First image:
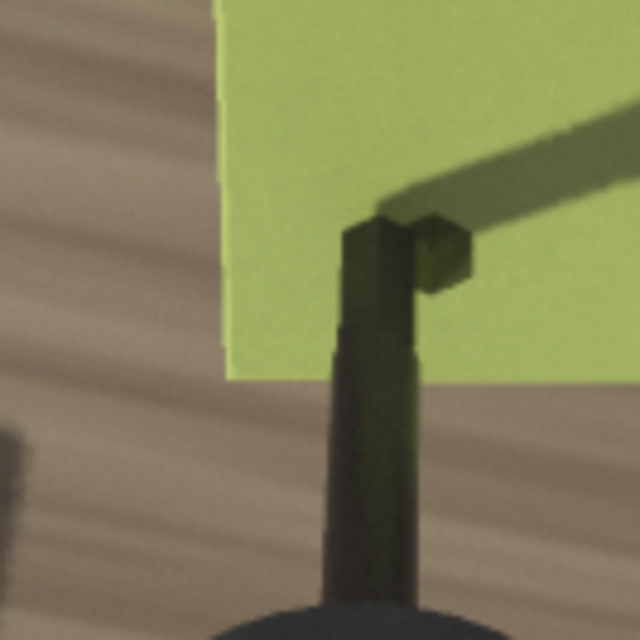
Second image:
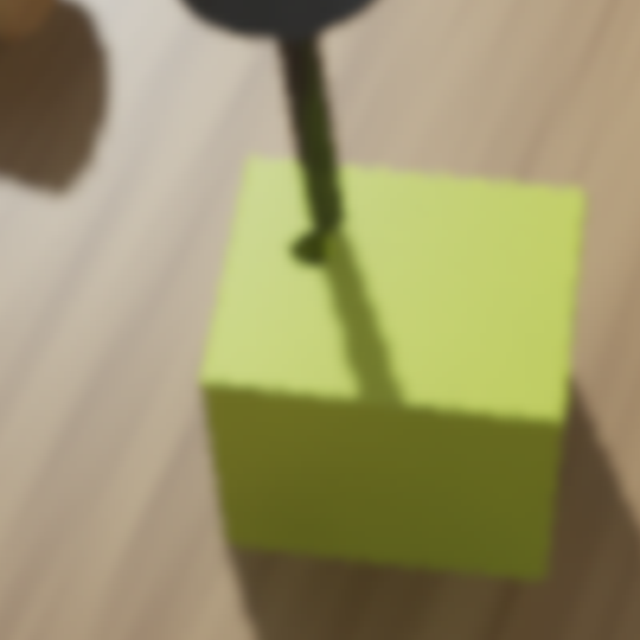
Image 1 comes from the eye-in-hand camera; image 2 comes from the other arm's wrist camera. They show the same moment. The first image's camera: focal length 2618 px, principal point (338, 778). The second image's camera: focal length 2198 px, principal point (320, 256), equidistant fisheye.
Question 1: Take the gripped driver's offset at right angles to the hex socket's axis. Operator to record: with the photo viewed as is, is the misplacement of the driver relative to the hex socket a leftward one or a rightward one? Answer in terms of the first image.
Leftward

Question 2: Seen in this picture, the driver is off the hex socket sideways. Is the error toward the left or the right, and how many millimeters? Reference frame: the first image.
Toward the left, 2.8 mm

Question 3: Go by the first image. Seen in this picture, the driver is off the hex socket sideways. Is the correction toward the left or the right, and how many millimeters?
Toward the right, 2.8 mm

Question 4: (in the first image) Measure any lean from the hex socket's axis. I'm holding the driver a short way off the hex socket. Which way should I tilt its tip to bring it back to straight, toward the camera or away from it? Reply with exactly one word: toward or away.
away

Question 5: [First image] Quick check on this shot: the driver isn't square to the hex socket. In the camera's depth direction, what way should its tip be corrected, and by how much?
Away from the camera, 4°

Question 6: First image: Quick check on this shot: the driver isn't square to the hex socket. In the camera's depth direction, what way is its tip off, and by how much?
Toward the camera, 4°

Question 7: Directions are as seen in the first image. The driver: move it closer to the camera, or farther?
Farther
